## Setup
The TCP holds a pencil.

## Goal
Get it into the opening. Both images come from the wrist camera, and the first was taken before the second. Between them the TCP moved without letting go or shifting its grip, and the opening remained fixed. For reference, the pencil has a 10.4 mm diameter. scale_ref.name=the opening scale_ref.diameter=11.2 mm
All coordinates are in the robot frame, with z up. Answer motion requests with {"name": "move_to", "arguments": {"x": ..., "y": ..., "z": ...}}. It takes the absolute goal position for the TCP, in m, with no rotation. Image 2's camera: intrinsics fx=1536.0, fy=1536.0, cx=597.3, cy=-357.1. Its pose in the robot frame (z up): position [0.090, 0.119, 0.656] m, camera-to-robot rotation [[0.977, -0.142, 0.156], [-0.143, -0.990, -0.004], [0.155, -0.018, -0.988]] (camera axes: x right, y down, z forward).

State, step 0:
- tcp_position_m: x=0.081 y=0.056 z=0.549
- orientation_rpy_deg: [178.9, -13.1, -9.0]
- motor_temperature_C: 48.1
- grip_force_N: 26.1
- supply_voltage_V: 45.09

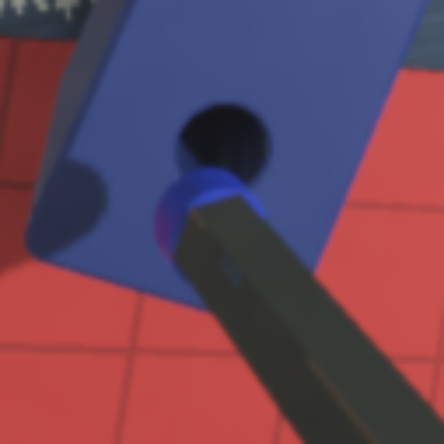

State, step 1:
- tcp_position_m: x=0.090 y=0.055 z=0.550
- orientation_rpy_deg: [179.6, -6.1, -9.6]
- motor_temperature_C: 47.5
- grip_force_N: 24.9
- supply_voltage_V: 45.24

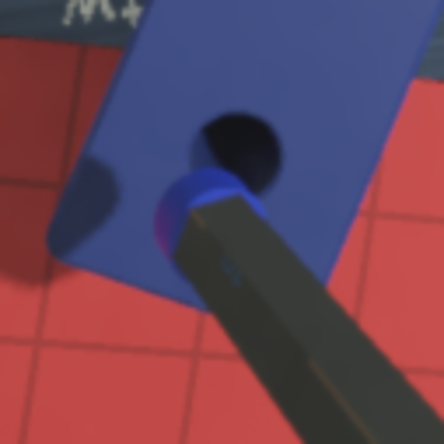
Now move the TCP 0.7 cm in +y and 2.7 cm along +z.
{"name": "move_to", "arguments": {"x": 0.090, "y": 0.062, "z": 0.577}}

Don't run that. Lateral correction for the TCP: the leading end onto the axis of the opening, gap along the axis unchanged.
{"name": "move_to", "arguments": {"x": 0.091, "y": 0.053, "z": 0.550}}
